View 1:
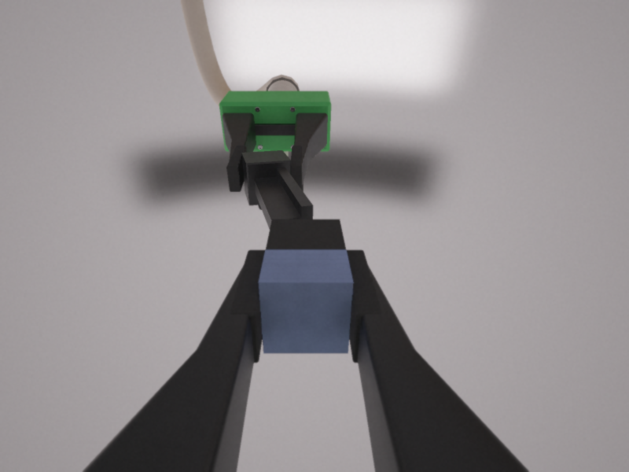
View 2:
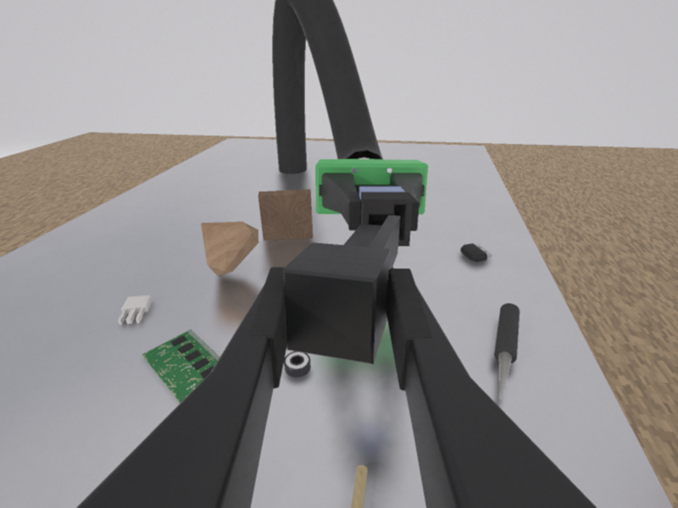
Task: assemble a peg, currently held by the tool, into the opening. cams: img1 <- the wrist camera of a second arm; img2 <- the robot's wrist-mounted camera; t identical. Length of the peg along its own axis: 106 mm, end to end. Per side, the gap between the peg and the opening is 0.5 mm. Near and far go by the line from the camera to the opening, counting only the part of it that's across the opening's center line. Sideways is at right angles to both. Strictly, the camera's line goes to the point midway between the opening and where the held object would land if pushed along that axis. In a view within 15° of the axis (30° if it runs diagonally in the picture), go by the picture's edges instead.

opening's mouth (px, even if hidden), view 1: [305, 248]
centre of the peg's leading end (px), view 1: [292, 226]
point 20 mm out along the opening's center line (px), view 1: [305, 230]
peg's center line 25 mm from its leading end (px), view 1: [283, 209]
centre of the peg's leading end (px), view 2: [379, 233]
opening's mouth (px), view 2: [386, 223]
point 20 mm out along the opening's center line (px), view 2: [390, 231]
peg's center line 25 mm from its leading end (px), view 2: [371, 246]
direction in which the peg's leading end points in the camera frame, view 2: [0.28, -0.31, 0.91]
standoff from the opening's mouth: 24.1 mm
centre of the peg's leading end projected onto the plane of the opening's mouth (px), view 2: [375, 223]
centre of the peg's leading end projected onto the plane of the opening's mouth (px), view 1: [291, 248]

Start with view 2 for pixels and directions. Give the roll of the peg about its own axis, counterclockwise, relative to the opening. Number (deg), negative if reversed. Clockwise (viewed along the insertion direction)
0

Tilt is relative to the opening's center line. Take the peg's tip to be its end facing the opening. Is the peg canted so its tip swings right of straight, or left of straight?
Right

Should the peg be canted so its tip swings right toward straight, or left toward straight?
Left

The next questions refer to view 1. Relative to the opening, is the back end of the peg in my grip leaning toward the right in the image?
No
